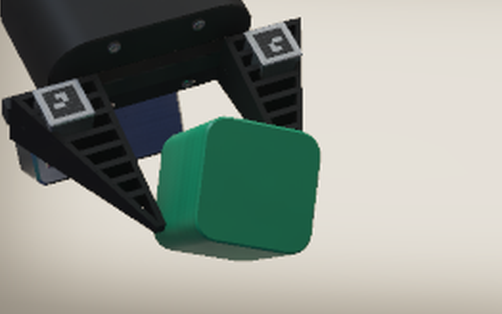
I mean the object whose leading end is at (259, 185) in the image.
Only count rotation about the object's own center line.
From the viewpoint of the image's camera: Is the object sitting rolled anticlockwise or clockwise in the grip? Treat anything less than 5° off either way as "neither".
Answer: Clockwise
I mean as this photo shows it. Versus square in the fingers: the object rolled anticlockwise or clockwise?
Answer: Clockwise
